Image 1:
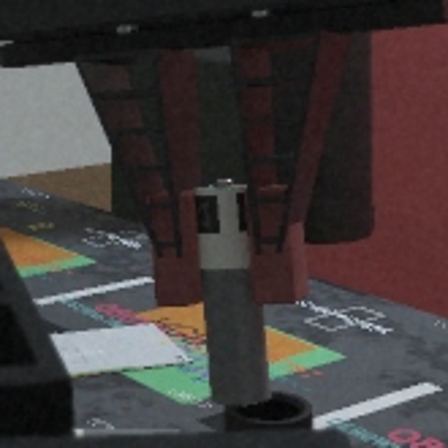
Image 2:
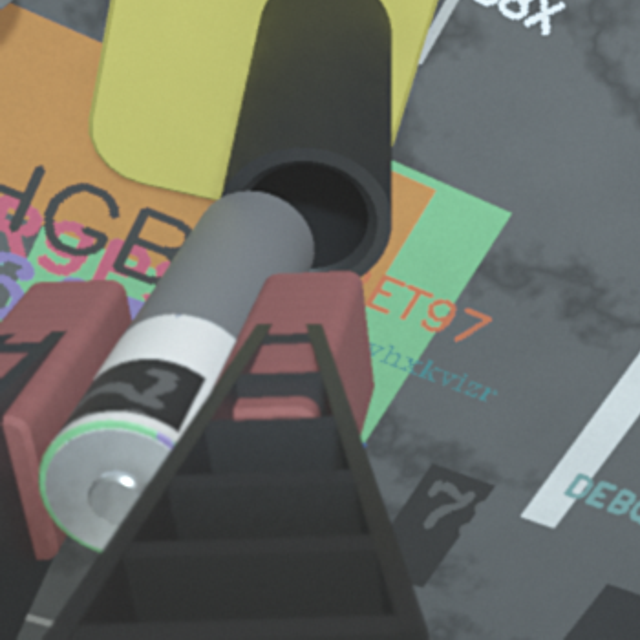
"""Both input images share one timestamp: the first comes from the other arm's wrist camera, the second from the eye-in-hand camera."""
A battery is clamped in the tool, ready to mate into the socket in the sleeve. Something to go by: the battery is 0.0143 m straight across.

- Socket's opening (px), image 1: [268, 406]
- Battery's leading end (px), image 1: [241, 399]
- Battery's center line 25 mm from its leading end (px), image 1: [232, 291]
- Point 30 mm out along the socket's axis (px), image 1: [266, 280]
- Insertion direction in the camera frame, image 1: [0.01, 1.00, 0.04]
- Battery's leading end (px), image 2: [255, 244]
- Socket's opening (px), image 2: [305, 222]
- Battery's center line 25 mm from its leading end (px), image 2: [199, 347]
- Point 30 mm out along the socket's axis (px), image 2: [289, 376]
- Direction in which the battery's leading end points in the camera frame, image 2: [0.00, -0.40, 0.92]
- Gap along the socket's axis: 1.3 mm
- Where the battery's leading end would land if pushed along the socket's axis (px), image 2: [256, 238]
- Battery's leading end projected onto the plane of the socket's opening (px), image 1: [241, 405]

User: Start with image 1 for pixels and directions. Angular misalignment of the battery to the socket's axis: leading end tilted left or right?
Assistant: Right

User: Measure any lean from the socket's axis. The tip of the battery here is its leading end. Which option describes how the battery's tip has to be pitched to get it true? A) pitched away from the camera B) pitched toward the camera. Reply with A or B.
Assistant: A

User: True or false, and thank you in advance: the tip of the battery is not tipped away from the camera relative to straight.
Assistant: True

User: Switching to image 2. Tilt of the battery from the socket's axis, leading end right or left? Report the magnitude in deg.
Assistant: 9 degrees right

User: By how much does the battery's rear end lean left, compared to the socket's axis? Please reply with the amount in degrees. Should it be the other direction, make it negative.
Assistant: 9
